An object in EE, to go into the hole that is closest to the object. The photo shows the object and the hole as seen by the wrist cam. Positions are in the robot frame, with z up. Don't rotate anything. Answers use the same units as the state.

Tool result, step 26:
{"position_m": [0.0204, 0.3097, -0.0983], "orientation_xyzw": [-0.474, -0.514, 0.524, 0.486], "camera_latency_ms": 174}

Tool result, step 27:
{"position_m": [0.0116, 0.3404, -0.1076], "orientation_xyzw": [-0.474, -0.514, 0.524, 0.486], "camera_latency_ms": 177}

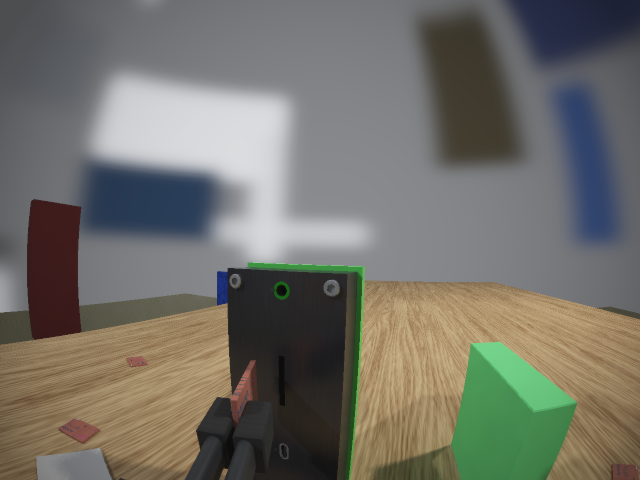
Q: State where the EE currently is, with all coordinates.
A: [0.0116, 0.3404, -0.1076]
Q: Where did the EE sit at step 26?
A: [0.0204, 0.3097, -0.0983]
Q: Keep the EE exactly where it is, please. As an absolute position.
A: [0.0116, 0.3404, -0.1076]
